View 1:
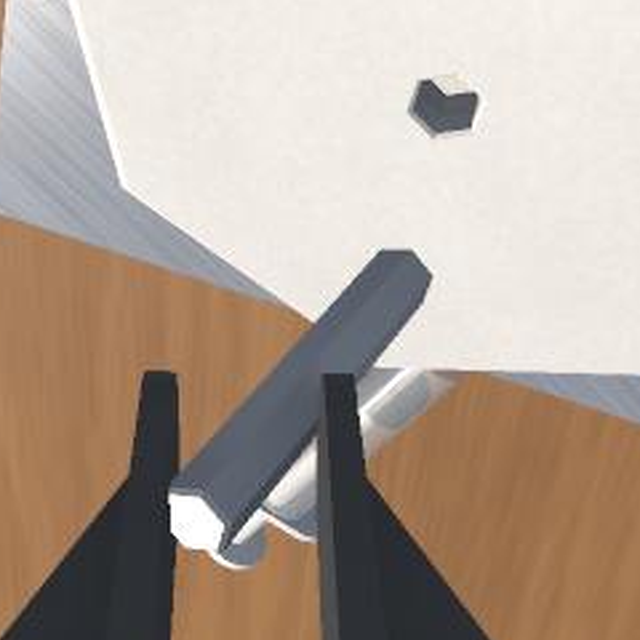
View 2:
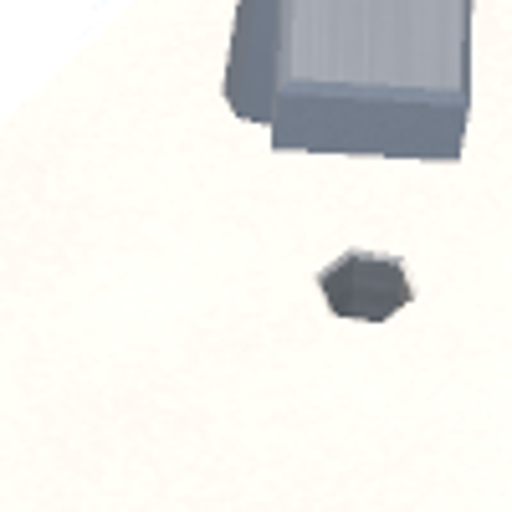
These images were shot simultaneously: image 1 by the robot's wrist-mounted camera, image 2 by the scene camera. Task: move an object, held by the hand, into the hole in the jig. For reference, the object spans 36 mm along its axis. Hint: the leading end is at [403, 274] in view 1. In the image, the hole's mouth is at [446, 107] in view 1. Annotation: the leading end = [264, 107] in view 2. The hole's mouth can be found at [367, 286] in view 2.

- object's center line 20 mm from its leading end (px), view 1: [299, 397]
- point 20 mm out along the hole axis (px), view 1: [408, 244]
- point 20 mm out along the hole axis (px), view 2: [372, 65]
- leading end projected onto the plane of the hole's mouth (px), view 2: [263, 276]
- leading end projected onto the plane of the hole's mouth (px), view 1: [431, 169]

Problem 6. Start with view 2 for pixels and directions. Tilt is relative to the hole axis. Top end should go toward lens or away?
toward

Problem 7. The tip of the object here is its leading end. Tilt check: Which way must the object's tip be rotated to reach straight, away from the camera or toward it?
The tip must be rotated 14° away from the camera.

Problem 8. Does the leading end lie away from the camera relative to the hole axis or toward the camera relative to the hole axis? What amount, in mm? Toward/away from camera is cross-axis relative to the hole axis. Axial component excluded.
0.8 mm away

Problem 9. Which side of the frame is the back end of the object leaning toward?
Right

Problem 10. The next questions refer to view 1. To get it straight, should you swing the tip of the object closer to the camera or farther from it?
closer
